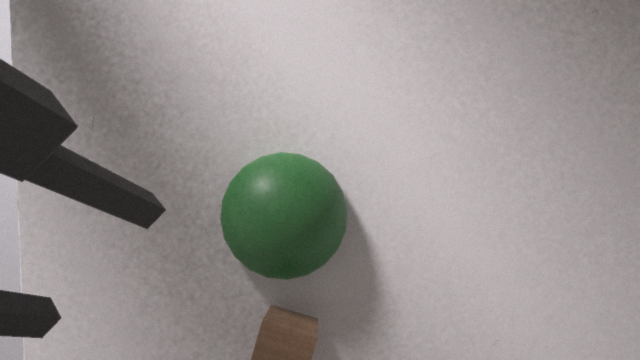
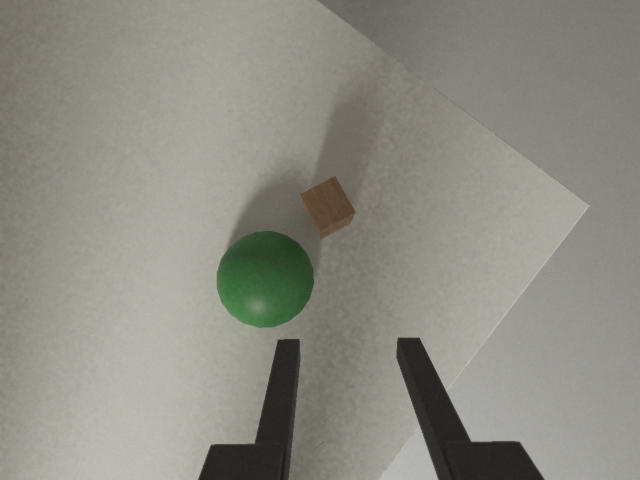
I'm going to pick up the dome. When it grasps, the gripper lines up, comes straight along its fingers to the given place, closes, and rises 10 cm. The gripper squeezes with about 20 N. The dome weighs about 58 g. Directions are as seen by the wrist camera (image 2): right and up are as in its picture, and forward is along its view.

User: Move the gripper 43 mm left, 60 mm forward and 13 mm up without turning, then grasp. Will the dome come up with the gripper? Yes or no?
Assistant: No

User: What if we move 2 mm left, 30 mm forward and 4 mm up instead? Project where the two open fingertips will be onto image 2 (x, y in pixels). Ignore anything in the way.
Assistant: [299, 321] and [378, 320]

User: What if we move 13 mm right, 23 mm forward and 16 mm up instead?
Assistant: [328, 302] and [410, 301]

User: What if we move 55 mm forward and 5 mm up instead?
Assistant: [305, 309] and [374, 308]

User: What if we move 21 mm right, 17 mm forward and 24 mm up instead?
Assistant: [344, 288] and [430, 286]

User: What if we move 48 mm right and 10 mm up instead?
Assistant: [406, 326] and [503, 324]

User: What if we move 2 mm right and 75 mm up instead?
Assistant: [304, 181] and [400, 179]

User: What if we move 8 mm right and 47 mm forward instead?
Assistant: [318, 320] and [390, 319]

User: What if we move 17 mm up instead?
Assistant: [300, 309] and [396, 307]
